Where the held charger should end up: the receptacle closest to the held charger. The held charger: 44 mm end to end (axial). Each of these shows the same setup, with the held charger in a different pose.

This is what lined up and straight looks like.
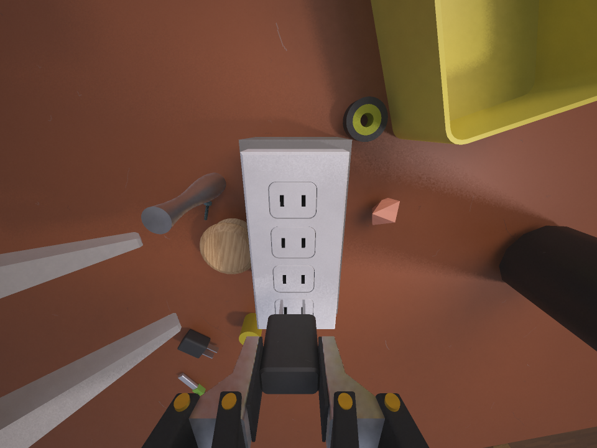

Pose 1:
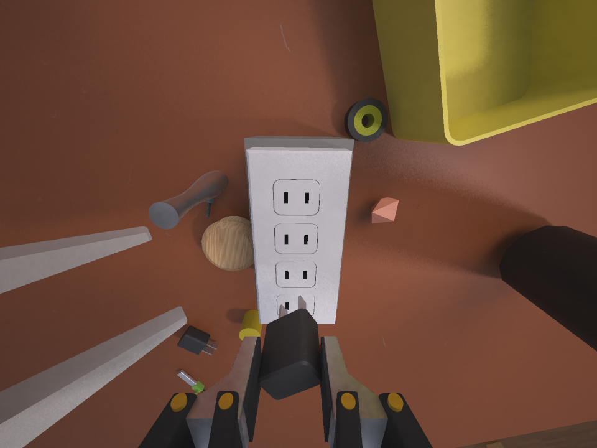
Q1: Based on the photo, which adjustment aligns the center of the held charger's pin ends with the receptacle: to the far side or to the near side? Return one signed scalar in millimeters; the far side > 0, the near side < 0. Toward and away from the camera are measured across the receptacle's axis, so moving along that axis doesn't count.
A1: 0
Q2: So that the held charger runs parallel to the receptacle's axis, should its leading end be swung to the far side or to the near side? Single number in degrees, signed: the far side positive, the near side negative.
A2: 0
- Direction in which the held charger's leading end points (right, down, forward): [0.00, -0.38, 0.92]
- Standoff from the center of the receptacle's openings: 27 mm
